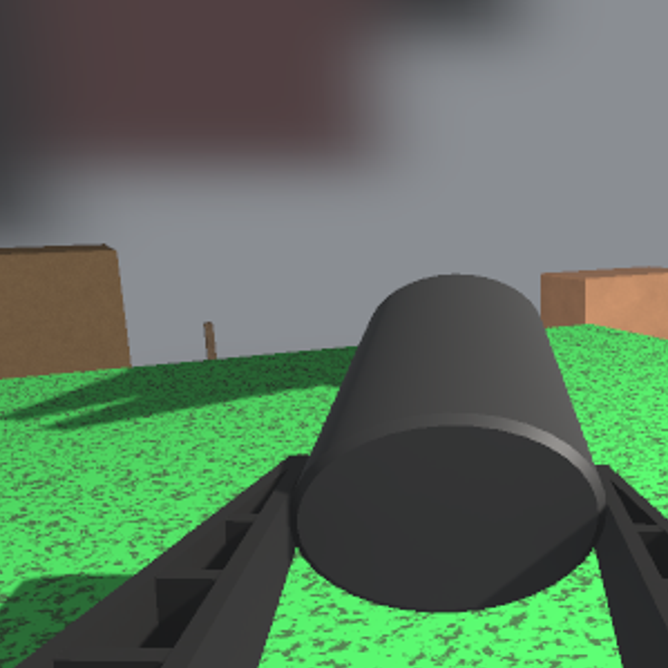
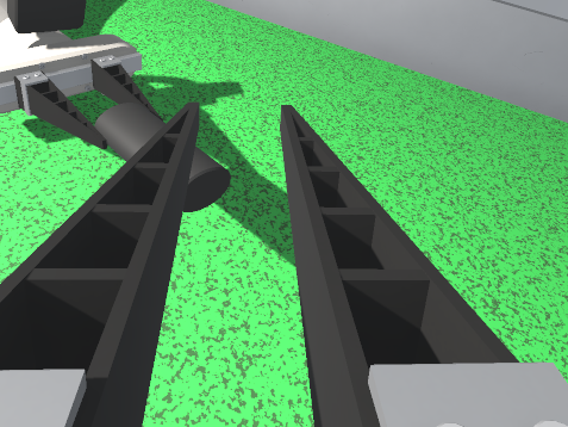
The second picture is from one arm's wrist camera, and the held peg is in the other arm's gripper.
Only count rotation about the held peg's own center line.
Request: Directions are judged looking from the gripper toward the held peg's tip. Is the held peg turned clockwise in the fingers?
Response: No
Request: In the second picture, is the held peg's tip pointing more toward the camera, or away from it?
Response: Toward
